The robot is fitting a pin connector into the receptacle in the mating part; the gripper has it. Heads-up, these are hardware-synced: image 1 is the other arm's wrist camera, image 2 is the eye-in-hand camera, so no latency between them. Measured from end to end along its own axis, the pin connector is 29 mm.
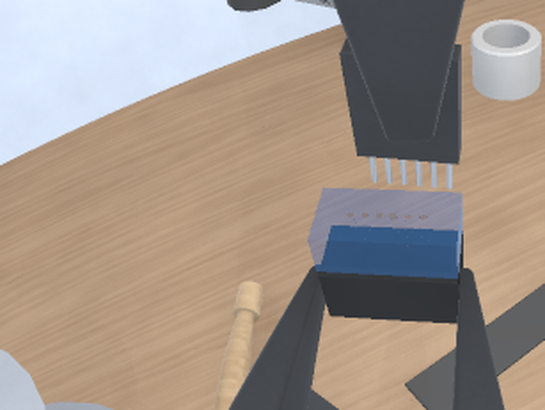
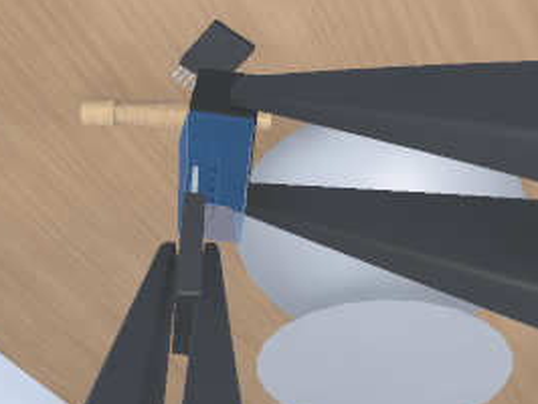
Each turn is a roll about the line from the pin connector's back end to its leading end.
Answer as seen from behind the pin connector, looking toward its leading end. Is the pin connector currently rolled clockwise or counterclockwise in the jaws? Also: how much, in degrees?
10° clockwise
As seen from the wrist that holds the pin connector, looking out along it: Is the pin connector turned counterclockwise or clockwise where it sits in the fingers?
Clockwise
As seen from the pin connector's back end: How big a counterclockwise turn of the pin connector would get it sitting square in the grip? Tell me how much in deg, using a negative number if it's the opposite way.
10
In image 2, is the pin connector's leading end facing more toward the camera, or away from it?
Away
